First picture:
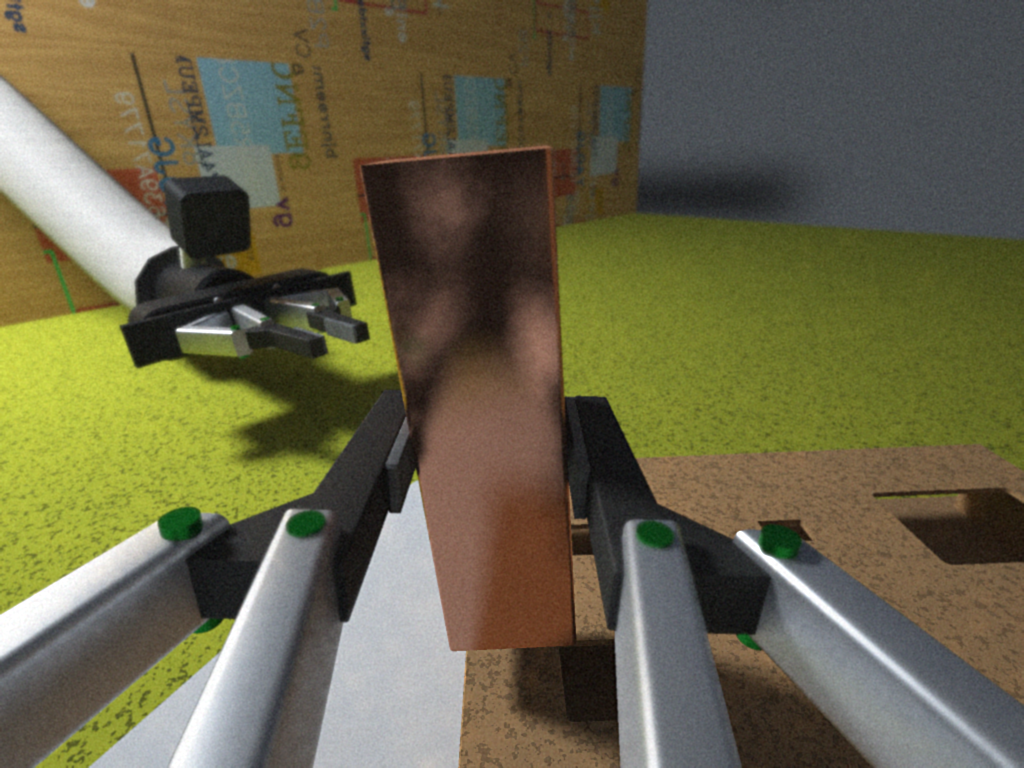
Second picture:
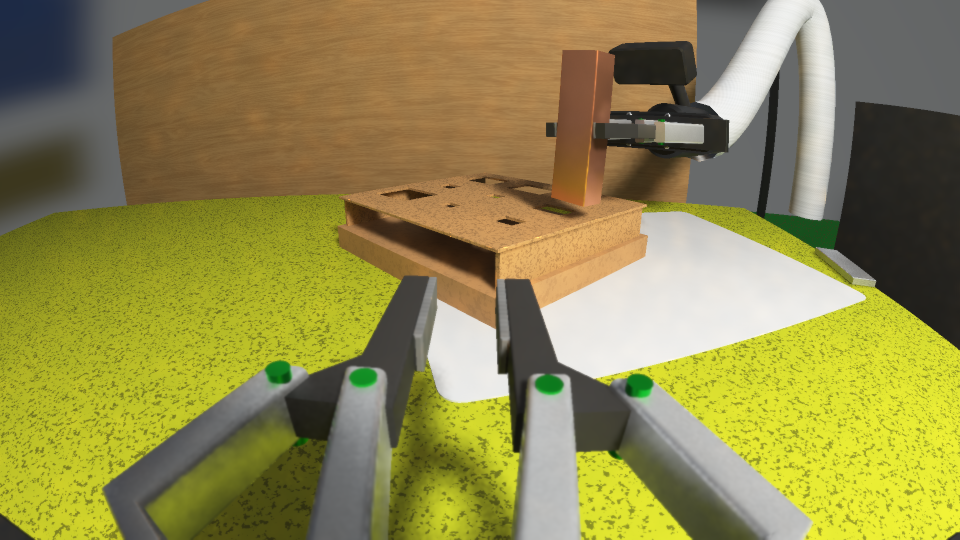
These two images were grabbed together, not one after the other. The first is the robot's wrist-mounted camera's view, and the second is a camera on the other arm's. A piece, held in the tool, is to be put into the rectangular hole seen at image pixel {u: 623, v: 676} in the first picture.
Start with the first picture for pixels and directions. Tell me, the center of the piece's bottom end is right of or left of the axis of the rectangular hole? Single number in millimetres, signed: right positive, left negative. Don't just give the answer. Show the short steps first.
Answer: Leading end at (513, 611), rectangular hole at (623, 676)
Gap along the axis ≈ 11.9 mm
Pushed straight in, it lands at (514, 649)
Its miss has a component of 109.4 px left
Scale that way ≈ 4.49 px/mm
Offset = 109.4 / 4.49 = 24.4 mm
Answer: -24.4
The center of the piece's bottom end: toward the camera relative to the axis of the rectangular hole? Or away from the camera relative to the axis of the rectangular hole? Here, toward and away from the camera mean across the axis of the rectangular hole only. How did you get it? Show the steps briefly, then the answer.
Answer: The first picture: leading end at (513, 611), rectangular hole at (623, 676)
The second picture: leading end at (575, 200), rectangular hole at (553, 209)
Let g be the gap along the axis, d the offset away from the first picture's camera, and s the offset to the right in the first picture
s ≈ -24.4 mm
In the first picture it looks 8.6 mm out along the axis: 0.62 g + 0.77 d + 0.11 s = 8.6
In the second picture it looks 6.8 mm out along the axis: 0.97 g - 0.17 d + 0.16 s = 6.8
Solving: g = 11.9 mm, d = 5.1 mm
Answer: Away
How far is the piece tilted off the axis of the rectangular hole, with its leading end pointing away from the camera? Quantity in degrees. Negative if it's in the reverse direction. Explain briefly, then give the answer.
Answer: If it were straight, the piece would be seen about 44° from end-on
It's seen about 43° from end-on
Its upper end leans 44 - 43 = 1° toward the camera, so its leading end points away from the camera
Answer: 1
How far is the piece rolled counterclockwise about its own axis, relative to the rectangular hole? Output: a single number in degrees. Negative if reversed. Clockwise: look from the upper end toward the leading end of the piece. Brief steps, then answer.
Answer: Across its leading end, its midline runs from (453, 614) to (572, 608)
Matched to the rectangular hole, that would run from (453, 615) to (572, 606)
So it's rolled about 2° clockwise
Answer: -2
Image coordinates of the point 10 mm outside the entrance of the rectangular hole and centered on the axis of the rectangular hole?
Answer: (626, 642)
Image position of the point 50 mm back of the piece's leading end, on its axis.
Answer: (490, 412)
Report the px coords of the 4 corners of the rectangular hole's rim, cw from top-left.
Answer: (557, 641), (672, 636), (700, 716), (567, 722)
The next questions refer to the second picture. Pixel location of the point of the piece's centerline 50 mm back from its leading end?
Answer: (583, 122)
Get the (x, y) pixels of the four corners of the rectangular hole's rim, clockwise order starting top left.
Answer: (529, 207), (547, 204), (577, 211), (560, 215)
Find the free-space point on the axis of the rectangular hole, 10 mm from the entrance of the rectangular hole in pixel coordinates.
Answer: (554, 195)
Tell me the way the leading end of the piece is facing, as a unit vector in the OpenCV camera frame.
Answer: [-0.05, 0.92, 0.40]
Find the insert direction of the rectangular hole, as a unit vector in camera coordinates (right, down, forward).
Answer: [0.00, 0.93, 0.37]
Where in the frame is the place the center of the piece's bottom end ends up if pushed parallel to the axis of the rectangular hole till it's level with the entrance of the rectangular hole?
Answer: (574, 218)
